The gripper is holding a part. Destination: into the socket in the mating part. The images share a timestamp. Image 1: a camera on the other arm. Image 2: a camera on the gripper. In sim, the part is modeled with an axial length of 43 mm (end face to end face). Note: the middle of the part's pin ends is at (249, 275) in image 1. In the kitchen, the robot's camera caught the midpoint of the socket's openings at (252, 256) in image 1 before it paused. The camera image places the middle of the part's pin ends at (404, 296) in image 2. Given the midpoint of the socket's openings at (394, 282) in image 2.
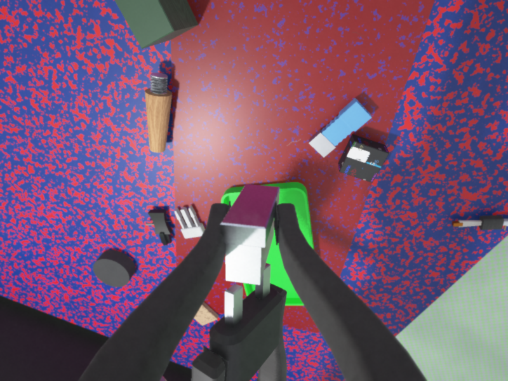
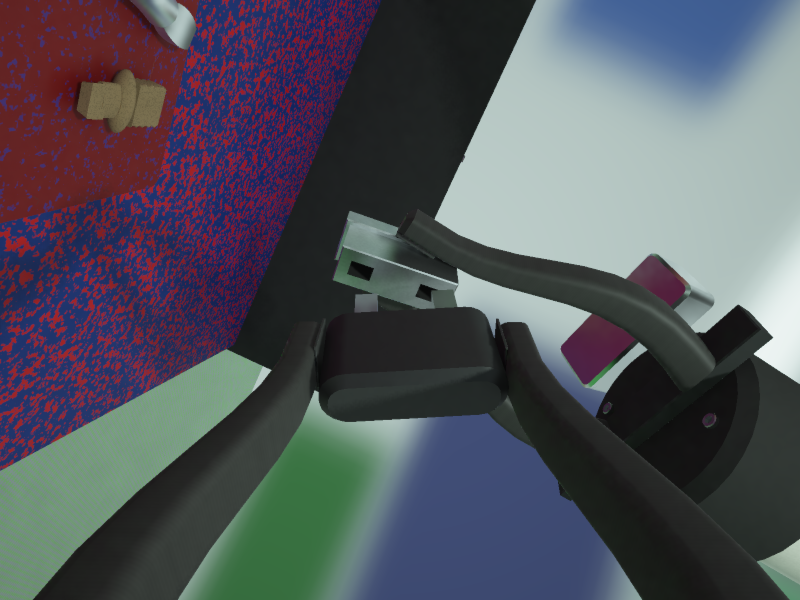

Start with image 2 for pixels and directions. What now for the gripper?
Tilt the part's tail end 5° to the left and 2° nearer to the camera, pivoting on its tip. Turn it 22° clockwise, as seen from its tail end. Move the part 3.2 mm to the left. Then guide it straight in.
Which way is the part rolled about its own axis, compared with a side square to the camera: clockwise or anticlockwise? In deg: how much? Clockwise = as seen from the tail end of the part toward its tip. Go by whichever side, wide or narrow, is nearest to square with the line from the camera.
3° clockwise
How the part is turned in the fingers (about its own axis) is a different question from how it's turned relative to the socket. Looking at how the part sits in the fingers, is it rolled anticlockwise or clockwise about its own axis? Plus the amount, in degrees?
1° anticlockwise
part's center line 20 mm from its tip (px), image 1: (248, 317)
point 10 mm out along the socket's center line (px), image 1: (252, 276)
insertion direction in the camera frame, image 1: [0.02, -0.93, -0.35]
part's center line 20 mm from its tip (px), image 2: (408, 338)
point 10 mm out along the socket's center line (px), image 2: (393, 299)
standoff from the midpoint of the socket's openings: 7.4 mm
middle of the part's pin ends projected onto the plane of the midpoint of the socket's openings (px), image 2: (405, 284)
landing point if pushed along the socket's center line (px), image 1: (250, 260)
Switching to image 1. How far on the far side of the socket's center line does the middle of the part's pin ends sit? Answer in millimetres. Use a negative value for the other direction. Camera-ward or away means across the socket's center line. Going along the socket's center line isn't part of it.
-3.1
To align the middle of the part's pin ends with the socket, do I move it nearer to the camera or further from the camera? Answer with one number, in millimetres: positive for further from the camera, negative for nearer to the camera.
3.1
